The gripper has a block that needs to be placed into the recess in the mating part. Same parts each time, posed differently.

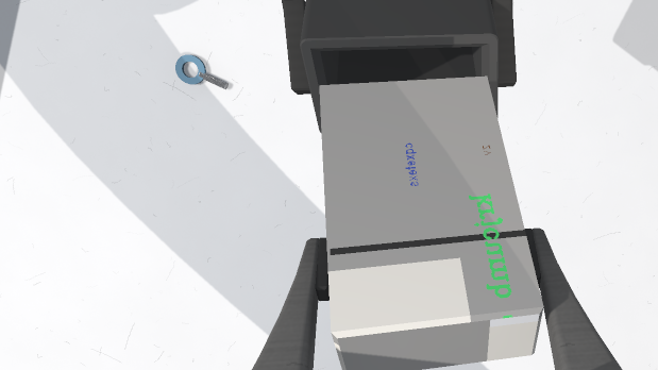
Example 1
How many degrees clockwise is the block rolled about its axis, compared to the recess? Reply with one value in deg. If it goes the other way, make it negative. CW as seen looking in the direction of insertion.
1
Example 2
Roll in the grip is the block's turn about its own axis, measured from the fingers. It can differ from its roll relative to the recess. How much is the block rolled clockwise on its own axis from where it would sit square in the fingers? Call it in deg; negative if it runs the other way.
0

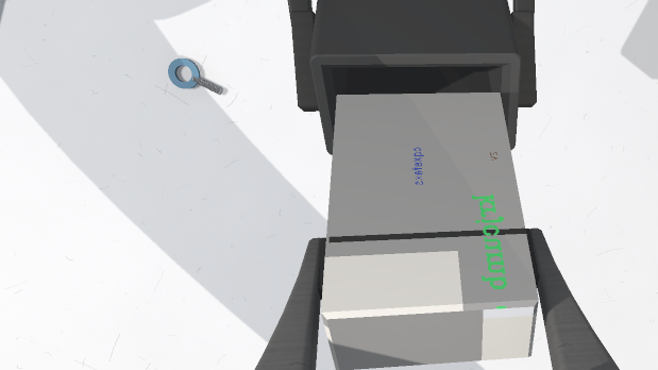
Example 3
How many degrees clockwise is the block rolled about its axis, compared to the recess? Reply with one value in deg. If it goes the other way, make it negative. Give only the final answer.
0
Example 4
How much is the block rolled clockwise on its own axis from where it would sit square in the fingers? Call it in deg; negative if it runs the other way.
0
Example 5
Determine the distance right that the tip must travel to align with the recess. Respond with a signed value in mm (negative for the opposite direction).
0

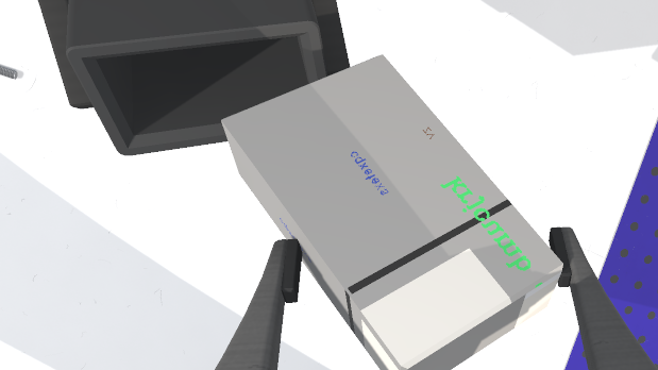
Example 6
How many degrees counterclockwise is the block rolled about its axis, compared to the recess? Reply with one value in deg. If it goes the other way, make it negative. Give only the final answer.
0
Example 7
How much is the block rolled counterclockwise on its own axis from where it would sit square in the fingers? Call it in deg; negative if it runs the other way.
-4
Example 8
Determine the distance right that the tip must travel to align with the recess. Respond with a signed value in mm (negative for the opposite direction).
-19

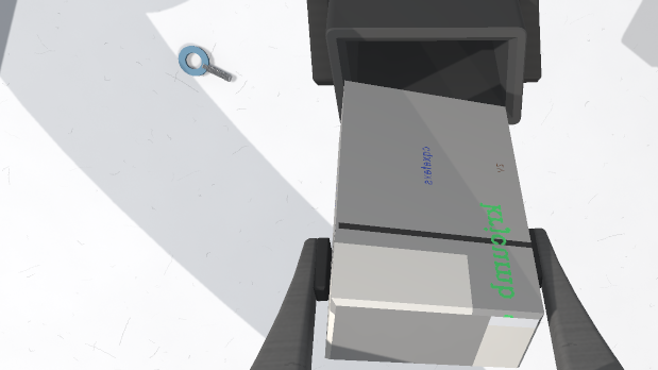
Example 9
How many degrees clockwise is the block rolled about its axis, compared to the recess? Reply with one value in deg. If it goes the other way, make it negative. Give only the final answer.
12
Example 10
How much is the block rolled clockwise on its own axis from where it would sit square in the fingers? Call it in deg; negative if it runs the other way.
12
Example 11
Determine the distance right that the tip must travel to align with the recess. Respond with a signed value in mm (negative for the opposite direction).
3
